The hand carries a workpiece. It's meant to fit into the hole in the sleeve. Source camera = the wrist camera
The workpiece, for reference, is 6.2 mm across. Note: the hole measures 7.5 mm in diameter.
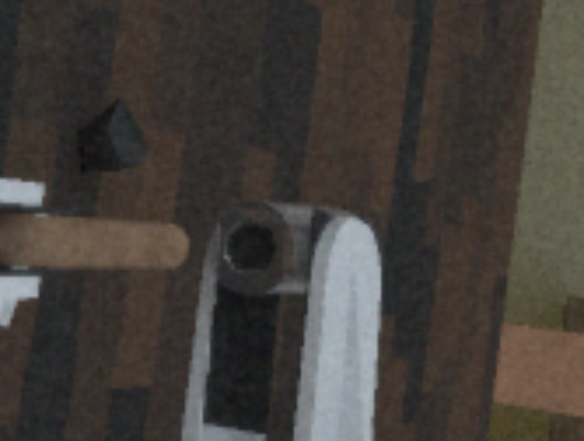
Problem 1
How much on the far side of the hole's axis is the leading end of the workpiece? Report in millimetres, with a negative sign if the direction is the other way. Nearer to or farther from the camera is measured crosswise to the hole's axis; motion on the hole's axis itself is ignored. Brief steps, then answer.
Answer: Leading end at (170, 246), hole at (249, 247)
Gap along the axis ≈ 10.7 mm
Pushed straight in, it lands at (207, 247)
Its miss has a component of 42.1 px away from the camera
Scale that way ≈ 6.27 px/mm
Offset = 42.1 / 6.27 = 6.7 mm
=> 6.7

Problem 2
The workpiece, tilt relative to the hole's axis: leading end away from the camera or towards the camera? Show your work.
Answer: If it were straight, the workpiece would be seen about 30° from end-on
It's seen about 27° from end-on
Its rear end leans 30 - 27 = 3° towards the camera, so its leading end points away from the camera
=> Away
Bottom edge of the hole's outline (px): (249, 274)
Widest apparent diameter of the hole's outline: 52 px
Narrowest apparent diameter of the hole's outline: 47 px
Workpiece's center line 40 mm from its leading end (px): (13, 239)
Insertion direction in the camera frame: [0.62, 0.03, 0.79]
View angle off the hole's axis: 27°
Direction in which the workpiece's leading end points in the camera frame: [0.58, 0.04, 0.81]
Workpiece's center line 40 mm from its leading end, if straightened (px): (0, 240)
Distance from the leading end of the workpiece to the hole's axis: 6.7 mm
